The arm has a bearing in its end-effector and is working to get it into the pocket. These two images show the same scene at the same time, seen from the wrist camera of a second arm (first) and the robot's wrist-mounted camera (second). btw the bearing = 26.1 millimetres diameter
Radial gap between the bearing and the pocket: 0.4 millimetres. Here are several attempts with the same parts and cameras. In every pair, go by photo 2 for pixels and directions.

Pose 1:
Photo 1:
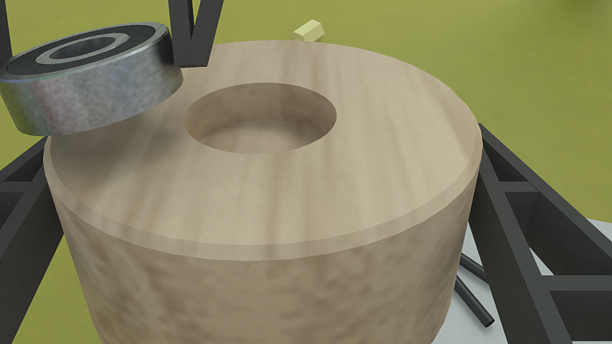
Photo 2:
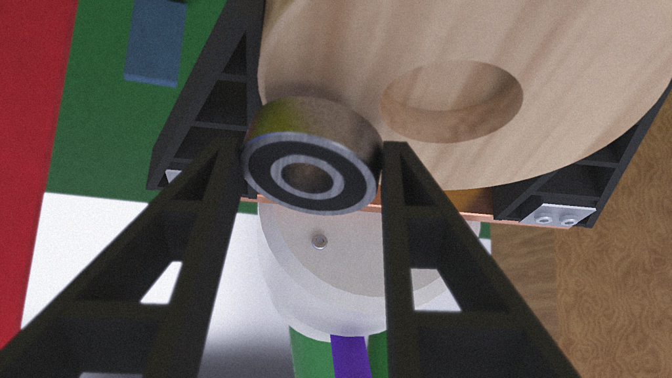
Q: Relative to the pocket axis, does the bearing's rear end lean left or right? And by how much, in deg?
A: left, 8.9°
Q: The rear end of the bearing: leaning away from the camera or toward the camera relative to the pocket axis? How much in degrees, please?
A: toward, 6.0°
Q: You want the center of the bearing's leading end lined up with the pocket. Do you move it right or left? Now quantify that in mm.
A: right, 25.2 mm
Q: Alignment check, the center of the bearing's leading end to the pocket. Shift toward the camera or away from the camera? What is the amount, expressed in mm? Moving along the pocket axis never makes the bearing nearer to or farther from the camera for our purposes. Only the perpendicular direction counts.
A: toward, 2.0 mm
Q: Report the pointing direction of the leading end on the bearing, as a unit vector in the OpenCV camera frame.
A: [0.19, -0.82, 0.53]
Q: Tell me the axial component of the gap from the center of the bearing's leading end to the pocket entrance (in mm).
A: 6.6 mm

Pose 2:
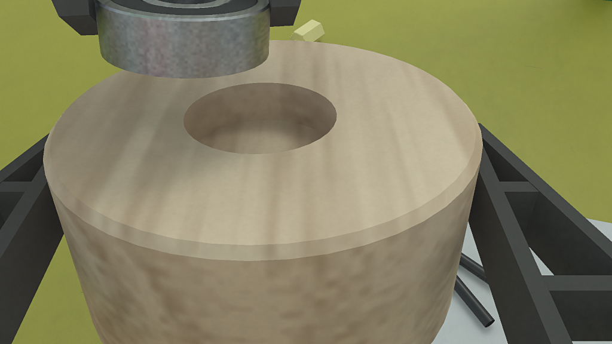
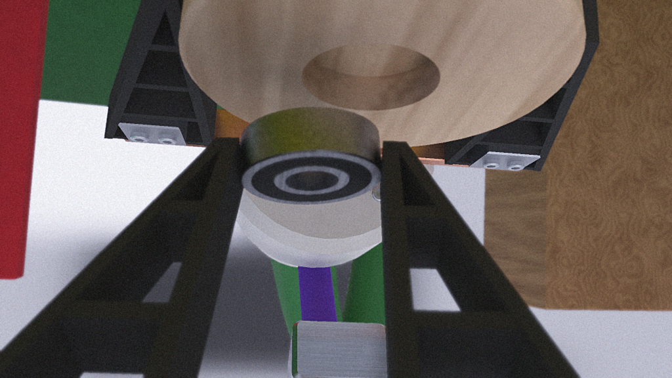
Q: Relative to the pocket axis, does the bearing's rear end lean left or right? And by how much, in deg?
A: right, 4.6°
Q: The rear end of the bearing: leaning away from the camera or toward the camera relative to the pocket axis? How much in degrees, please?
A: toward, 2.9°
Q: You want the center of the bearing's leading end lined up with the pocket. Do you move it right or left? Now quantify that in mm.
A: right, 11.2 mm
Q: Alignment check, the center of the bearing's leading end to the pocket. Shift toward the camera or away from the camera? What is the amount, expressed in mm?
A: toward, 0.7 mm
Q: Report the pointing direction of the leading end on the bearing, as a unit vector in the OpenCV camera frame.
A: [-0.05, -0.93, 0.36]
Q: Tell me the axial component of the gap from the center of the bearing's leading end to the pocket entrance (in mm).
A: 12.7 mm

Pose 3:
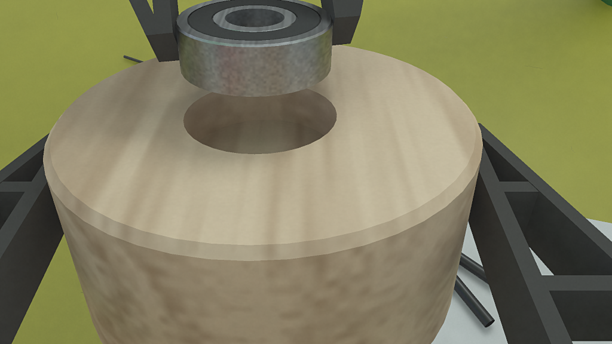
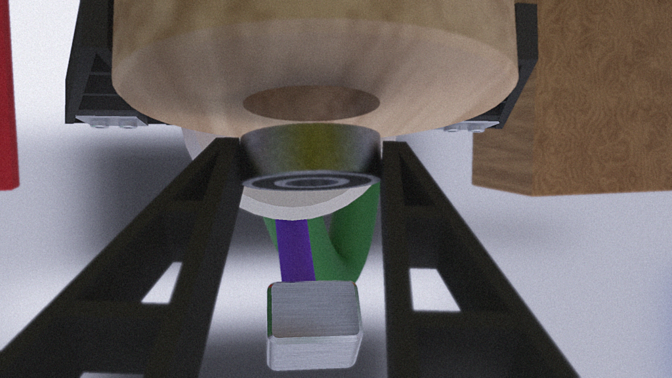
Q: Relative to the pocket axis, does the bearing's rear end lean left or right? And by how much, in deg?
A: right, 1.0°
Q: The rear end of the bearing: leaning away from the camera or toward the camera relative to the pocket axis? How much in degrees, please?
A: 0.0°
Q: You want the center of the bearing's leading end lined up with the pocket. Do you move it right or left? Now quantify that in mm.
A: right, 0.3 mm
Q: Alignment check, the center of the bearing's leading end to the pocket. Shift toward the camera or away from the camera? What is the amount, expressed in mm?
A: away, 4.2 mm
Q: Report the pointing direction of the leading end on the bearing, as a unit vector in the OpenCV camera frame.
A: [-0.04, -0.99, 0.13]
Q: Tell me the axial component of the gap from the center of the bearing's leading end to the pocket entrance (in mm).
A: 7.6 mm

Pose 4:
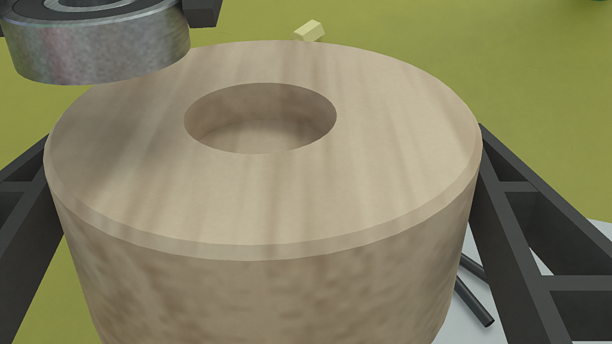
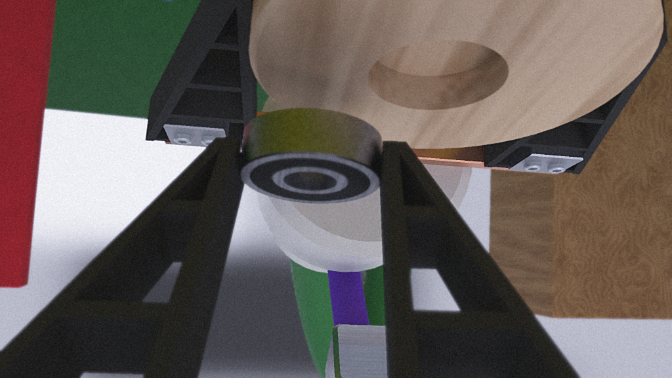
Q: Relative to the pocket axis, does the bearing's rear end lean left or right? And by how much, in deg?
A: left, 0.9°
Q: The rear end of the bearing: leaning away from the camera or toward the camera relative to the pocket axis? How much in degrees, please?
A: toward, 1.1°
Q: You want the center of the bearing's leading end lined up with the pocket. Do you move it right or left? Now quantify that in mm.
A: right, 23.6 mm
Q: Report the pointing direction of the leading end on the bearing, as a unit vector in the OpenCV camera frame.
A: [0.05, -0.94, 0.35]
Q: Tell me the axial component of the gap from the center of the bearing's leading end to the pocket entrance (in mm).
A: 13.2 mm

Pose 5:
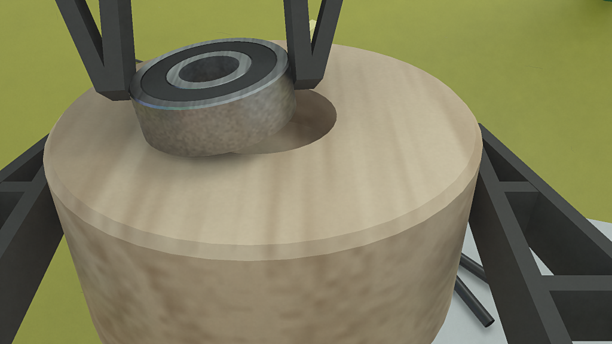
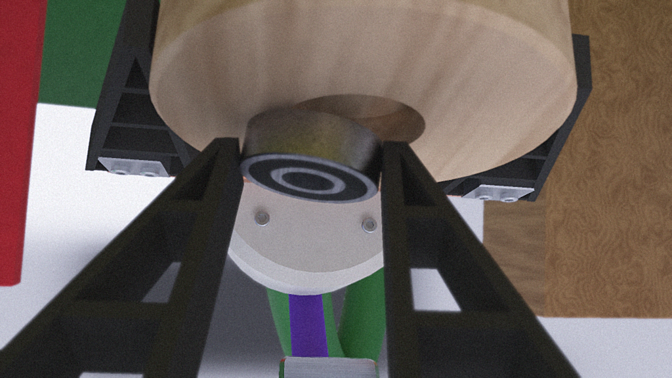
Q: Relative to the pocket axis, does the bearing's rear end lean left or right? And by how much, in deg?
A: left, 7.2°
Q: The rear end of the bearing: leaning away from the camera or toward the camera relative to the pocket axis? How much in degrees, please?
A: away, 0.7°
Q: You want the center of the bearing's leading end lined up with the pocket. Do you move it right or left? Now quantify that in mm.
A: right, 6.9 mm
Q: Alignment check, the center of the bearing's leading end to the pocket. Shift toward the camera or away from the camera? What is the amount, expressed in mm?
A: toward, 2.4 mm
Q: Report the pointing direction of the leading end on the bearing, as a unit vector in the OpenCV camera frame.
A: [0.15, -0.94, 0.31]
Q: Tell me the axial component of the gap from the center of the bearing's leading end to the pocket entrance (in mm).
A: 1.8 mm

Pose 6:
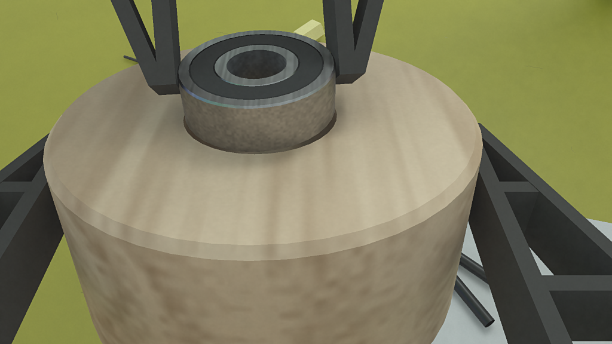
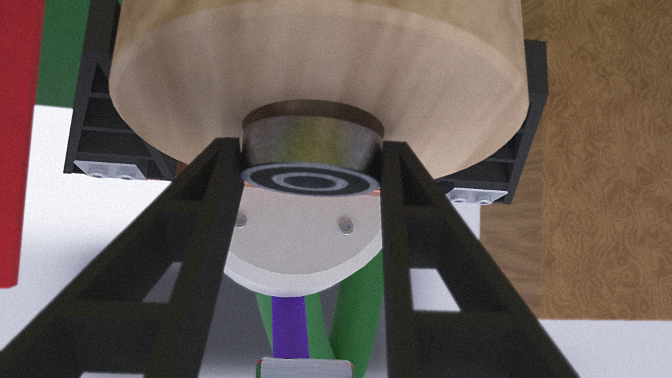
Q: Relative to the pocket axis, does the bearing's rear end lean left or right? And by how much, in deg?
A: left, 1.6°
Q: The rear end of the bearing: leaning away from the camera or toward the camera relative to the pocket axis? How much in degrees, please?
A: away, 6.0°
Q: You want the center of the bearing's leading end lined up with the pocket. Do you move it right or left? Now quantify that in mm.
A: 0.0 mm
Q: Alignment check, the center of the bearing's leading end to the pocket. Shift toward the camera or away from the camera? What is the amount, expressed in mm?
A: 0.0 mm
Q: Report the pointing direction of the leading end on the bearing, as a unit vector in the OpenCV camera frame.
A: [0.06, -0.97, 0.22]
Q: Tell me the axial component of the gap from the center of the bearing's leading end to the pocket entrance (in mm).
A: 1.6 mm
